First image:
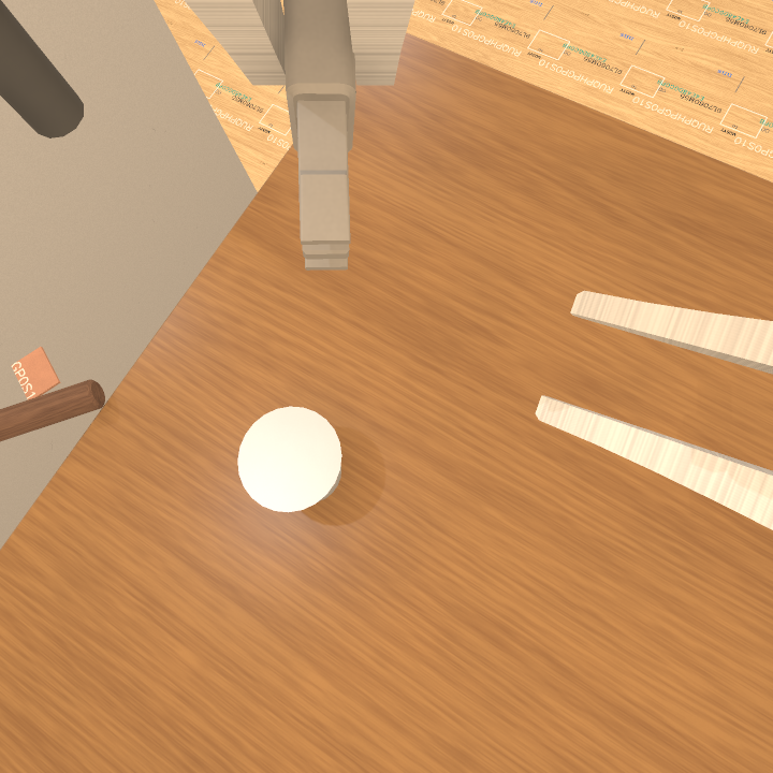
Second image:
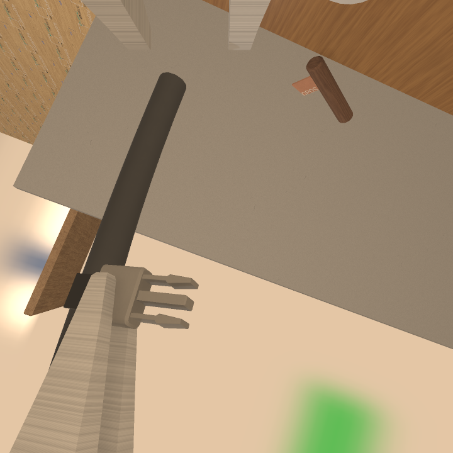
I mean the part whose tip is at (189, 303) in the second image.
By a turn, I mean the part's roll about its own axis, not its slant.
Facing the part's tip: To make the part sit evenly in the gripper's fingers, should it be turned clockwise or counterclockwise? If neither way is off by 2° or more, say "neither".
counterclockwise

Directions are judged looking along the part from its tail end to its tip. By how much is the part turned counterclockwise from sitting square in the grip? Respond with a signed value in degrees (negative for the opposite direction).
+5
